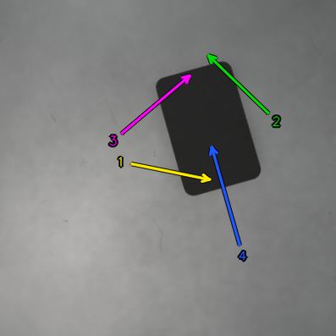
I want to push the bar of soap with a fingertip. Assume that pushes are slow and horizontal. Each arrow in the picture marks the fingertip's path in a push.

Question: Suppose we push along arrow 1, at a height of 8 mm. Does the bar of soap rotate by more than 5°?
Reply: Yes
